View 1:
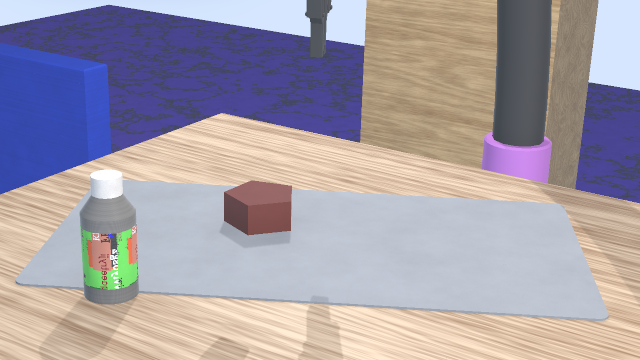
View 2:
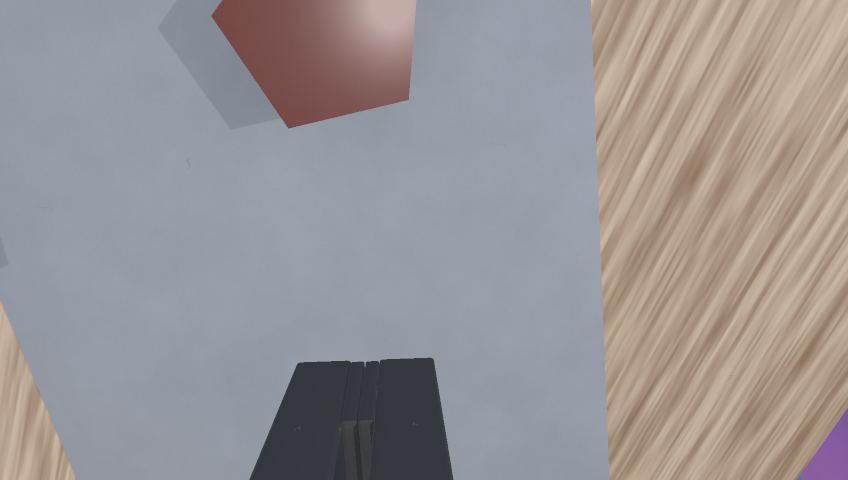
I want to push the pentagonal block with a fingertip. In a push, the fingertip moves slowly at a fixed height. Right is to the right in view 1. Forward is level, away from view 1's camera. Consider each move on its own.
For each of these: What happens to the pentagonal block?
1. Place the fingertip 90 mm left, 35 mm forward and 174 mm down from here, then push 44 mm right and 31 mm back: It slides, and turns clockwise by about 25° (seen from above).
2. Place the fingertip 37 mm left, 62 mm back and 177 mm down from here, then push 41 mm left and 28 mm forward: It slides, and turns clockwise by about 35° (seen from above).
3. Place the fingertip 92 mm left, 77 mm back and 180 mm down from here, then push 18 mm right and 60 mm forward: It slides, and turns clockwise by about 25° (seen from above).
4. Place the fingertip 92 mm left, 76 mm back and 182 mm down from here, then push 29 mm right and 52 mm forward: It slides along with almost no turn.
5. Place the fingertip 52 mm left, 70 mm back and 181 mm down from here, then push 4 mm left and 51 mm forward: It slides along with almost no turn.
